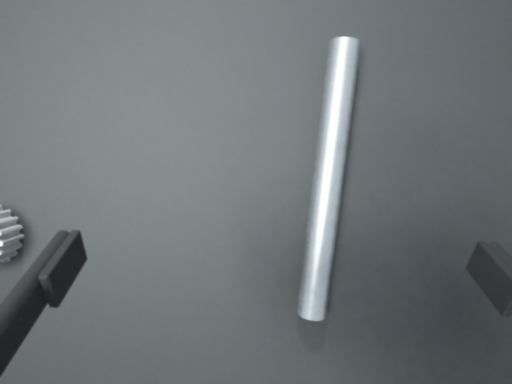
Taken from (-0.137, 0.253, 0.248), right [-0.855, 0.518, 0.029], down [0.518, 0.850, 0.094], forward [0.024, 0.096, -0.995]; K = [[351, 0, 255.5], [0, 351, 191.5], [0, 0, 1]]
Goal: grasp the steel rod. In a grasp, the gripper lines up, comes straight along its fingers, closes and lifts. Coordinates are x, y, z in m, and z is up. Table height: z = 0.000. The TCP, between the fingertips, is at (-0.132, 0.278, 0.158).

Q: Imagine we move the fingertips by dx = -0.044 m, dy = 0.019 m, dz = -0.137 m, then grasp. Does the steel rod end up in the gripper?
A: No

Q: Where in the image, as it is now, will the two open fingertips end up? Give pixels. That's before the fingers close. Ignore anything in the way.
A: (255, 182) and (409, 187)

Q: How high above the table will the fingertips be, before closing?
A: 0.021 m
